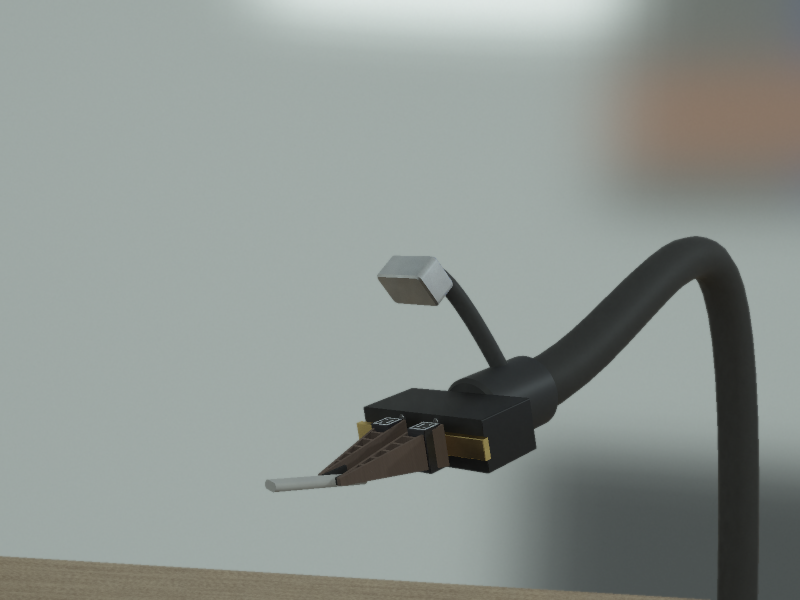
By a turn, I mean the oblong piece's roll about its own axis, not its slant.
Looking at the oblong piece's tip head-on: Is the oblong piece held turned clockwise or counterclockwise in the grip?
Clockwise

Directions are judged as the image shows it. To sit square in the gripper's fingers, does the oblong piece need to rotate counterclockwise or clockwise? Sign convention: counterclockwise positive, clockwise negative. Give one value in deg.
12

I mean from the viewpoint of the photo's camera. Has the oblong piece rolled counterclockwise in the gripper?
No

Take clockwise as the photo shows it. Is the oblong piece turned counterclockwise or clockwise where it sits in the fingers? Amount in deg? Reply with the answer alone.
Clockwise, 12 degrees
